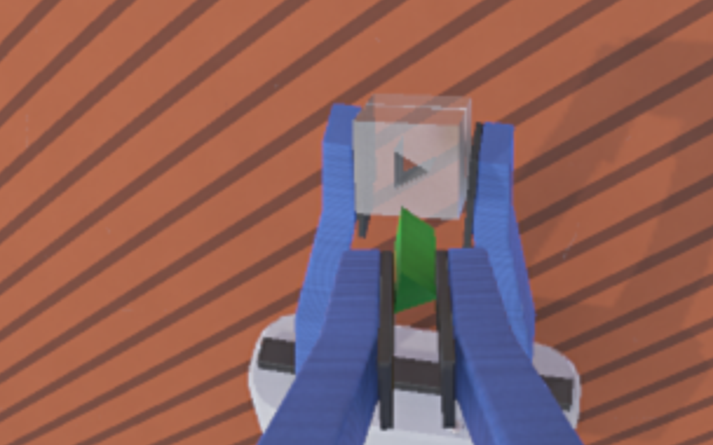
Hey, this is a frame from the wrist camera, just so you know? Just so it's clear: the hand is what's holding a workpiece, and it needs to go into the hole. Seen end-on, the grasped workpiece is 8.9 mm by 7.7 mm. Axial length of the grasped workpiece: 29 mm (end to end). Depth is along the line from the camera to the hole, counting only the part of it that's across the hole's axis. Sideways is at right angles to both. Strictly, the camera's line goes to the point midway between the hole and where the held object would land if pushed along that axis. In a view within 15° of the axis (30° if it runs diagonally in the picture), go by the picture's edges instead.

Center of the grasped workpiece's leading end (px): (410, 226)
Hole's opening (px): (405, 170)
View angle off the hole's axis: 24°
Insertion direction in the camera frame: [0.16, -0.33, 0.93]
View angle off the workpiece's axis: 25°
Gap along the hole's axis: 0.0272 m
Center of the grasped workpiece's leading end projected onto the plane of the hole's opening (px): (432, 178)
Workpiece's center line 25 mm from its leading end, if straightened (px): (385, 281)
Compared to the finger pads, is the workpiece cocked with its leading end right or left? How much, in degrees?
0°
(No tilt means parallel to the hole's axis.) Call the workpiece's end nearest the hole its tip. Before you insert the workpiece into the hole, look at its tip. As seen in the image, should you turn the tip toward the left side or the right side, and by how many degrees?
The right side, 10 degrees
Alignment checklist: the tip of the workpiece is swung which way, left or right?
left
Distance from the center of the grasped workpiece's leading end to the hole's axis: 0.0064 m
